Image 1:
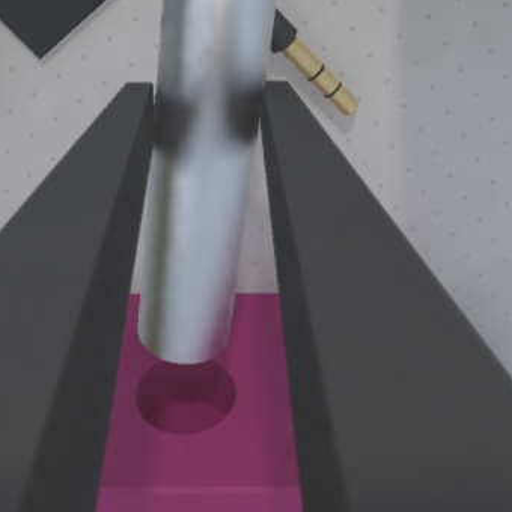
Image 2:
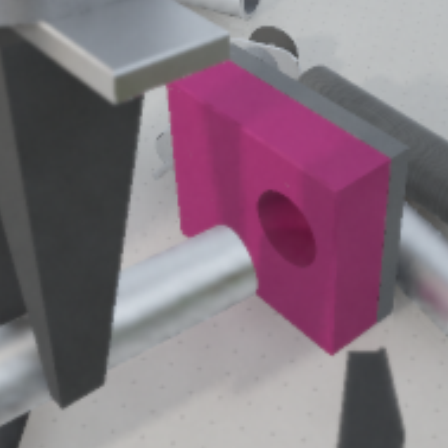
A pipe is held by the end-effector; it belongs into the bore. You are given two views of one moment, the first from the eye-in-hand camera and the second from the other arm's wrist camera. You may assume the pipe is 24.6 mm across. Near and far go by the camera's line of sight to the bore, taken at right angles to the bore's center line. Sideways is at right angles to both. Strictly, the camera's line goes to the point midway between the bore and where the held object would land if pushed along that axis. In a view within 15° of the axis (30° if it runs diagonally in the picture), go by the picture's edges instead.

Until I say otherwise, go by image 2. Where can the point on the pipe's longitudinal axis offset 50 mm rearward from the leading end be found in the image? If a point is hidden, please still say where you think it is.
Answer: (90, 331)
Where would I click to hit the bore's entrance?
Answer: (285, 229)
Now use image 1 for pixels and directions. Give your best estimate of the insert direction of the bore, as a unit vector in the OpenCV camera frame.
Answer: [0.01, 0.94, 0.35]
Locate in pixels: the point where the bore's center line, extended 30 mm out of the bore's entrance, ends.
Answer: (182, 303)
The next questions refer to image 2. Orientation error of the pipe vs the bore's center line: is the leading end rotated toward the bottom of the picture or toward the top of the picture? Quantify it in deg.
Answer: Down, 5°
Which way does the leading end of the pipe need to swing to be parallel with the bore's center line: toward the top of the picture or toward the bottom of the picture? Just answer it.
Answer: Up
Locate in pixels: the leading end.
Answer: (234, 260)
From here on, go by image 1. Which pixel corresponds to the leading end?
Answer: (183, 329)
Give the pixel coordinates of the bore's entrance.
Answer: (185, 392)
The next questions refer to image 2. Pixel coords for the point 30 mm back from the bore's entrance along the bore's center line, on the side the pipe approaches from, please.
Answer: (214, 273)
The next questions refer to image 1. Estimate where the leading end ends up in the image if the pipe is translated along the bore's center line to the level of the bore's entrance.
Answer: (185, 391)
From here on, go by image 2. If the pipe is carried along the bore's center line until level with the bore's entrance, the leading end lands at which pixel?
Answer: (285, 229)
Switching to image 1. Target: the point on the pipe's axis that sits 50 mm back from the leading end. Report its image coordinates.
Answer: (201, 162)
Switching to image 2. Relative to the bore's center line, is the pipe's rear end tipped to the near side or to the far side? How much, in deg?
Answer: Far side, 4°
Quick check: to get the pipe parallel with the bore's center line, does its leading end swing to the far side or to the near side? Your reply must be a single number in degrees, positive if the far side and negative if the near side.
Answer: 4
